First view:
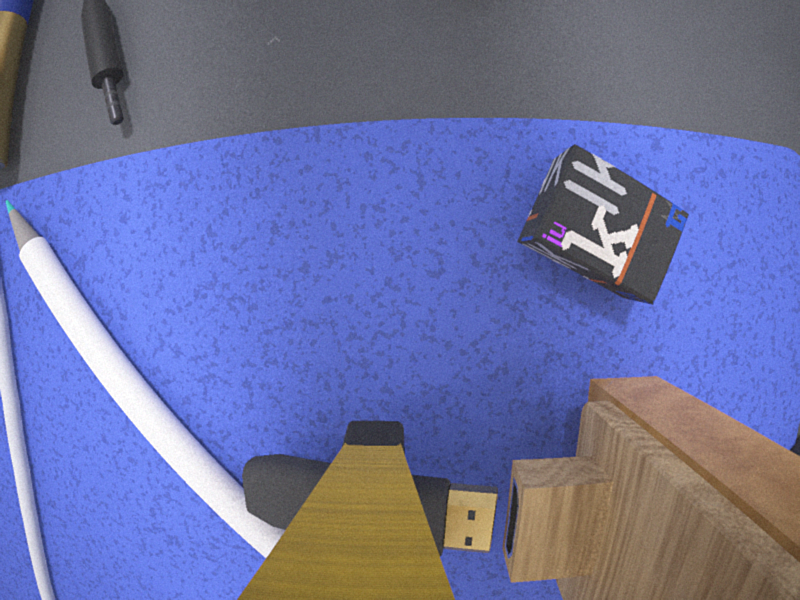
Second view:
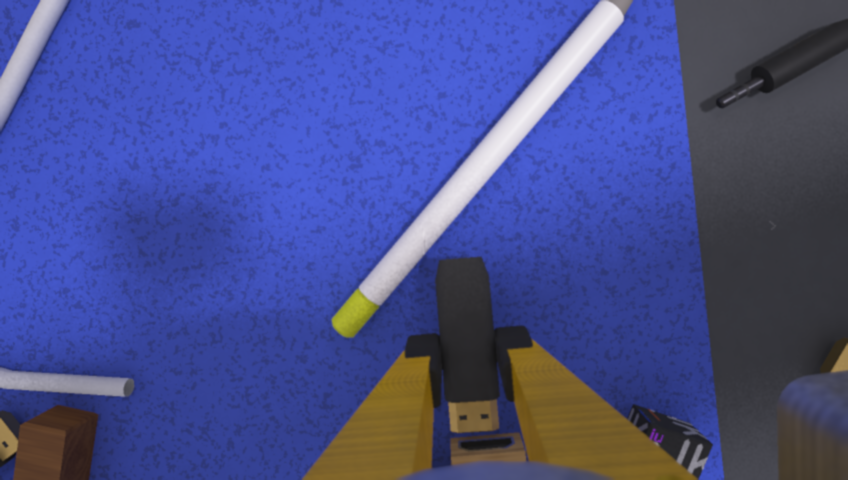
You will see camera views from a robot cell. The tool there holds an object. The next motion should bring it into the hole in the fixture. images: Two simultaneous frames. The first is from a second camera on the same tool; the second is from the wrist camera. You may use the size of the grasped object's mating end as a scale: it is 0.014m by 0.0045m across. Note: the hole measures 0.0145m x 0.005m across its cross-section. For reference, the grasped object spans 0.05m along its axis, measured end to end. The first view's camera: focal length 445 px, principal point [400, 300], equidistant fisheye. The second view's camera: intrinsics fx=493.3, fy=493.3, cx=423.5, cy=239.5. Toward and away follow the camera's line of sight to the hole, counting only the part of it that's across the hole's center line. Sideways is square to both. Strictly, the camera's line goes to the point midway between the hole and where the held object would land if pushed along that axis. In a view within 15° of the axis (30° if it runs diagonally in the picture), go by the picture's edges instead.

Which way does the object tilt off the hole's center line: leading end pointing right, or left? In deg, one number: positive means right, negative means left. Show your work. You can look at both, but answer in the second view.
Leading end at [475, 430]
30 mm back along its center line: [466, 325]
If it were straight, that would be at [464, 329]
The difference has a component of 1.7 px right
At about 3.46 px/mm, that's 1.7 / 3.46 = 0.5 mm
Its tail end leans asin(0.5 / 30) = 1° that way, so its leading end points left
Final answer: -1
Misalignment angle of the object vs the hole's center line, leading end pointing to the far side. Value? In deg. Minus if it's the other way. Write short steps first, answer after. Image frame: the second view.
Leading end at [475, 430]
30 mm back along its center line: [466, 325]
If it were straight, that would be at [464, 329]
The difference has a component of 4.8 px to the far side
At about 0.92 px/mm, that's 4.8 / 0.92 = 5.2 mm
Its tail end leans asin(5.2 / 30) = 10° that way, so its leading end points to the near side
Final answer: -10
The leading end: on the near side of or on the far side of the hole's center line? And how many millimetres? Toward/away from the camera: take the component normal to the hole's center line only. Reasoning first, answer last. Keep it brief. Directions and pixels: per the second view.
The second view: leading end at [475, 430], hole at [486, 444]
The first view: leading end at [493, 523], hole at [512, 522]
Let g be the gap along the axis, d the offset away from the second view's camera, and s the offset to the right in the second view
s ≈ -2.8 mm
In the second view it looks 4.0 mm out along the axis: 0.88 g + 0.47 d = 4.0
In the first view it looks 0.1 mm across the axis (down is positive): -0.58 d - 0.81 s = 0.1
Solving: g = 2.5 mm, d = 3.7 mm
Final answer: 3.7 mm to the far side
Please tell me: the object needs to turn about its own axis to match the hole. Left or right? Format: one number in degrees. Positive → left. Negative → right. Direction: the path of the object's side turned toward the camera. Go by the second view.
-1
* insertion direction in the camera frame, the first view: [1.00, 0.01, -0.05]
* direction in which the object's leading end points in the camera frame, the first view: [0.97, 0.05, -0.22]
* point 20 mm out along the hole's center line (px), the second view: [479, 375]
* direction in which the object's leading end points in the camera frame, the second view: [0.08, 0.99, -0.09]
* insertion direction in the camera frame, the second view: [0.11, 0.99, 0.08]
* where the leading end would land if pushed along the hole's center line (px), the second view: [475, 438]
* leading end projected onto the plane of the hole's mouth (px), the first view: [507, 523]
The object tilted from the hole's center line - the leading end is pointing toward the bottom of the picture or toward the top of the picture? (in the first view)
down
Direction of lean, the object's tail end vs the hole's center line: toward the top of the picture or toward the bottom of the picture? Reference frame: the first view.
up
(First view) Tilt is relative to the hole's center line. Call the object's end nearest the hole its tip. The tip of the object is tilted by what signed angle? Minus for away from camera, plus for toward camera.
+8°
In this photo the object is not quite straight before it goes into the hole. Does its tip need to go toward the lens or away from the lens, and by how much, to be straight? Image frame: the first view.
Away from the lens, 8°
